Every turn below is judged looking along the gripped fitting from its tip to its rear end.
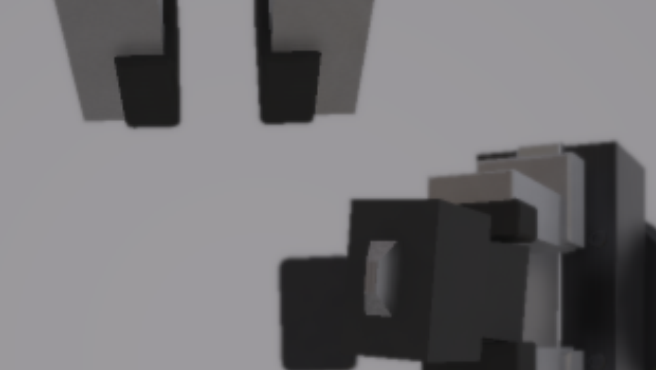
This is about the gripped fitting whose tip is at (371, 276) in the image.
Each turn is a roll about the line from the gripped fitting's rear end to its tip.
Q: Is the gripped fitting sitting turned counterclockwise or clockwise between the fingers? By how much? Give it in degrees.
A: Clockwise, 4.3 degrees
